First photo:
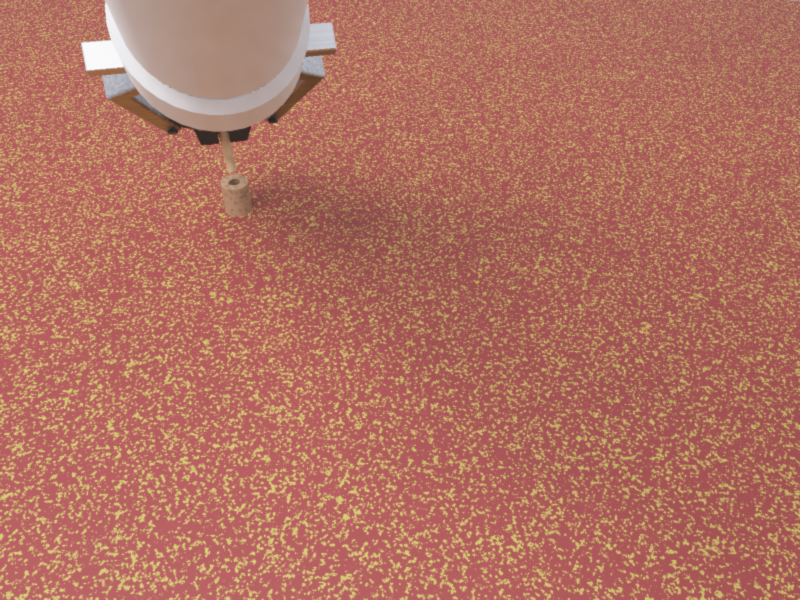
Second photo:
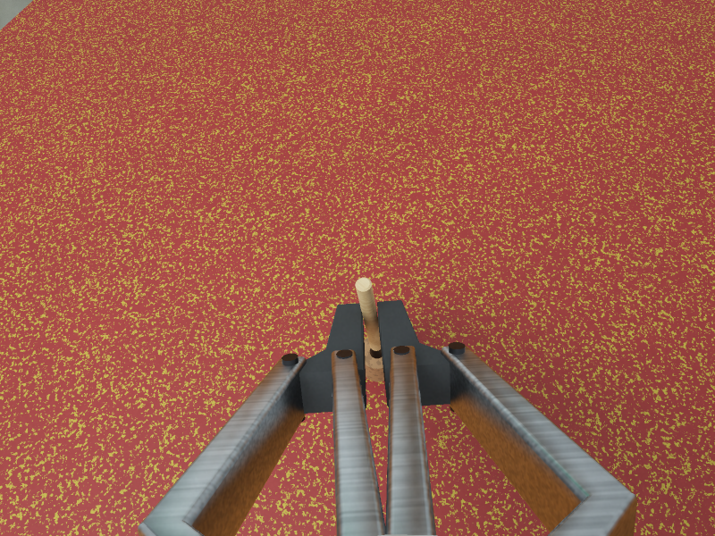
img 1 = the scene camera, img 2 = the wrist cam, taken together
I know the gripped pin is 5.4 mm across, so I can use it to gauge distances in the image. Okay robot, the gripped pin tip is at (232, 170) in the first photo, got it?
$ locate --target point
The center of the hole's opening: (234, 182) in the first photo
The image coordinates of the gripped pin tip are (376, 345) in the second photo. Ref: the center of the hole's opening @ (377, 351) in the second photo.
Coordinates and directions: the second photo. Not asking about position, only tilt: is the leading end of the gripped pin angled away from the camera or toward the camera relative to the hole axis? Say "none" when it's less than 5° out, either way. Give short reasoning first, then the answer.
Leading end at (376, 345)
50 mm back along its center line: (363, 285)
If it were straight, that would be at (373, 288)
The difference has a component of 4.2 px away from the camera
At about 2.7 px/mm, that's 4.2 / 2.7 = 1.6 mm
Its back end leans asin(1.6 / 50) = 2° that way, so its leading end points toward the camera
=> none
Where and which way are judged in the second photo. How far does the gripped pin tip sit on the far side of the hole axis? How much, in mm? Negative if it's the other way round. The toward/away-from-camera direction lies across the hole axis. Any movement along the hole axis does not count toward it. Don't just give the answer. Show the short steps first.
The second photo: leading end at (376, 345), hole at (377, 351)
The first photo: leading end at (232, 170), hole at (234, 182)
Let g be the gap along the axis, d the offset away from the second photo's camera, and s the offset to the right in the second photo
s ≈ -0.1 mm
In the second photo it looks 2.5 mm out along the axis: 0.35 g + 0.94 d = 2.5
In the first photo it looks 6.2 mm out along the axis: 0.84 g + 0.55 d = 6.2
Solving: g = 7.5 mm, d = -0.1 mm
=> -0.1
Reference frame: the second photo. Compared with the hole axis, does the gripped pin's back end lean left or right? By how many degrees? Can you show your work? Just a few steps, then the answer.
Leading end at (376, 345)
50 mm back along its center line: (363, 285)
If it were straight, that would be at (373, 288)
The difference has a component of 9.7 px left
At about 3.07 px/mm, that's 9.7 / 3.07 = 3.2 mm
Its back end leans asin(3.2 / 50) = 4° that way, so its leading end points right
=> left, 4°
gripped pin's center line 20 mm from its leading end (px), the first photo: (224, 138)
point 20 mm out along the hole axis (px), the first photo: (229, 150)
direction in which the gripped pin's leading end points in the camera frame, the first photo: [0.04, 0.73, 0.68]
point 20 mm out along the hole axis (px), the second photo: (376, 333)
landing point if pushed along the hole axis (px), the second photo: (376, 351)
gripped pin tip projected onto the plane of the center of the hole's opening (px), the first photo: (234, 182)
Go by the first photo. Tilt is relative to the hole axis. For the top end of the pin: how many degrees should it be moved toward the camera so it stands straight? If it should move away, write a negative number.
+2°
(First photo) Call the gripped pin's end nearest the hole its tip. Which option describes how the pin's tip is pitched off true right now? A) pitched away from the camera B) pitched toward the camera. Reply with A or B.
B
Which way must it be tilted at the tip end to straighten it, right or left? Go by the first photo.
left
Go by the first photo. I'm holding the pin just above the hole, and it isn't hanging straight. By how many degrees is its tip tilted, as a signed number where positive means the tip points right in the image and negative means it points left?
4°
